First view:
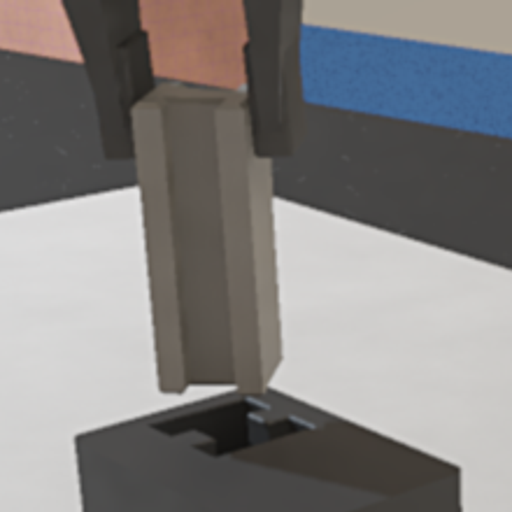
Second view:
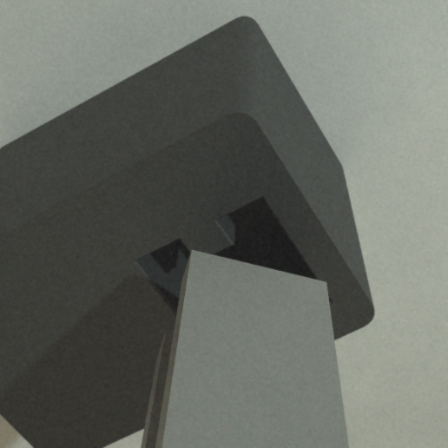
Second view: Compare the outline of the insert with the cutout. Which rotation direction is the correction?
Clockwise
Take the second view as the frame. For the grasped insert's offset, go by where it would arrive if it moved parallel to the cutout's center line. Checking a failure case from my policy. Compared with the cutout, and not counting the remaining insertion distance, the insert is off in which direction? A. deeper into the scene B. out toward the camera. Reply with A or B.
B
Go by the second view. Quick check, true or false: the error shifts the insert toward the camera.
True
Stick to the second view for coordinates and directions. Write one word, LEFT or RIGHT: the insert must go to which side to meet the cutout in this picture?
LEFT
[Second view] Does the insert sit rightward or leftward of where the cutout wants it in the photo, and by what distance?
Rightward, 1.1 mm
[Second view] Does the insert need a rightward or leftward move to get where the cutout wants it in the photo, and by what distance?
Leftward, 1.1 mm
